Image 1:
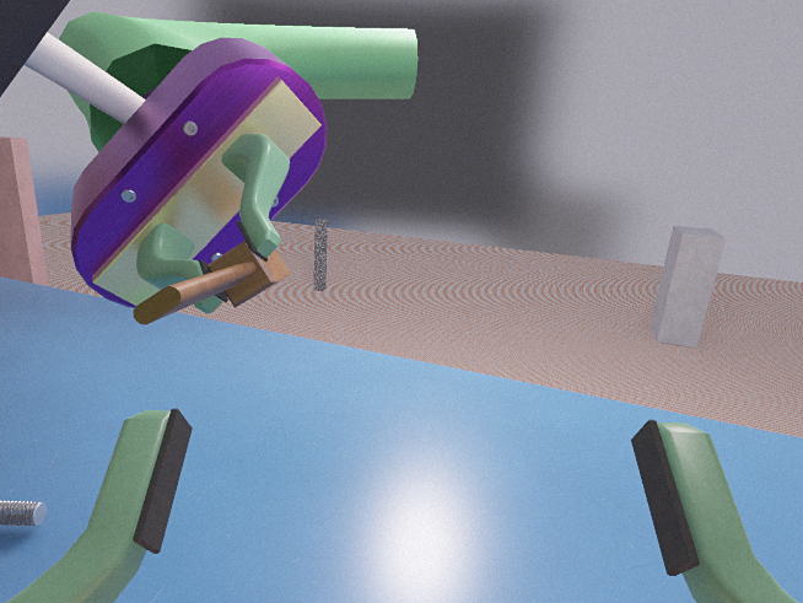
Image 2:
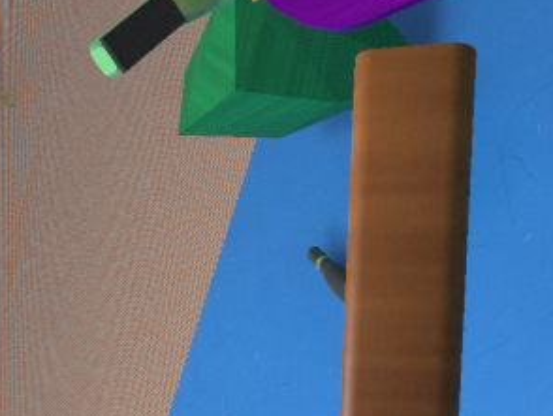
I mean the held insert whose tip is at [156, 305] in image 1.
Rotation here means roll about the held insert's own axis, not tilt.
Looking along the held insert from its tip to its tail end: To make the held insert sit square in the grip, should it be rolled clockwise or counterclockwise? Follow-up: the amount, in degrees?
12° counterclockwise
